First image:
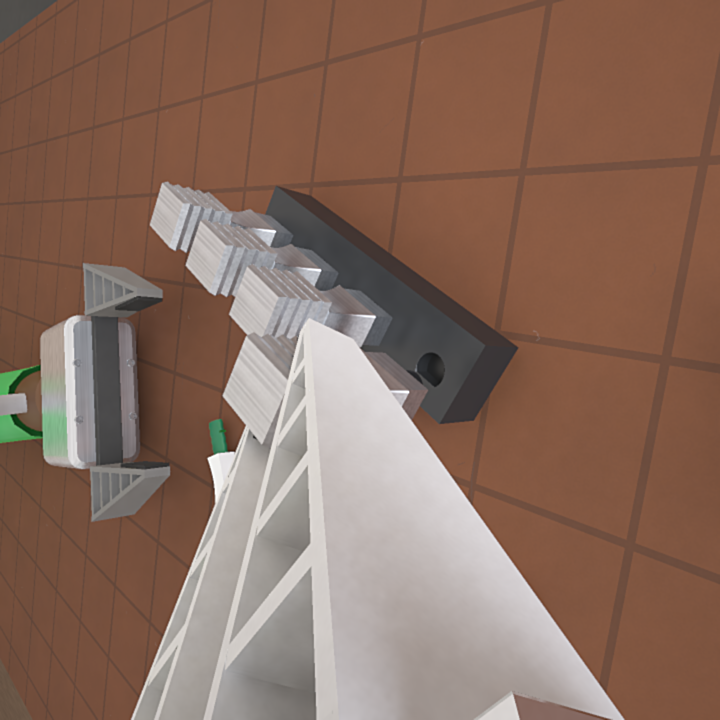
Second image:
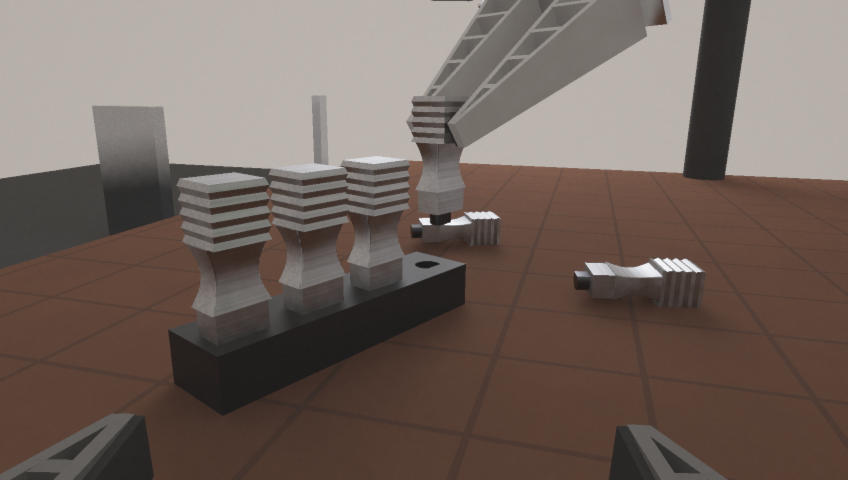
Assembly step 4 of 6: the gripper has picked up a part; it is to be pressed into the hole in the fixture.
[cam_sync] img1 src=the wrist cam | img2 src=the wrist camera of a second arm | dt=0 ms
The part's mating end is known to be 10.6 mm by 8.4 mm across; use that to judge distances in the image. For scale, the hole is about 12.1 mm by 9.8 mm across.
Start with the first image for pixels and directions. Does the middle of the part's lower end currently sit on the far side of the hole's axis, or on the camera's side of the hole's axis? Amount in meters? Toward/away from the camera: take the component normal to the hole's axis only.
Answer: 0.007 m to the camera's side
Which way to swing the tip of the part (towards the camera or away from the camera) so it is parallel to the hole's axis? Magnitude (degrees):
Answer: 1.0° towards
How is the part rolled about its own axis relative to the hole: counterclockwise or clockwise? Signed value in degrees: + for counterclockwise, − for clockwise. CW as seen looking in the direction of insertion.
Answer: 1.2
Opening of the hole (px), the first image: (429, 370)
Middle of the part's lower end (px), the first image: (410, 387)
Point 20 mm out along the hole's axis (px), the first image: (391, 369)
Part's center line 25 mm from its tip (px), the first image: (354, 387)
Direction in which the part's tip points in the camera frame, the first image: [0.69, 0.02, 0.72]
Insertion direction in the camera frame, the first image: [0.70, 0.01, 0.71]
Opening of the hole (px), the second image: (427, 264)
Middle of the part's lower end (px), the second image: (440, 223)
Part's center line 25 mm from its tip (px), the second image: (441, 171)
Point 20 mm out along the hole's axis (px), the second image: (428, 224)
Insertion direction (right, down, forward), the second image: [-0.01, 0.97, 0.26]
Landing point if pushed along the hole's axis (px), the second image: (439, 261)
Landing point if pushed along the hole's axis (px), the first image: (446, 386)
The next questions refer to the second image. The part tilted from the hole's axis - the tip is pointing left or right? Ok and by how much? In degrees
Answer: 0.3° right
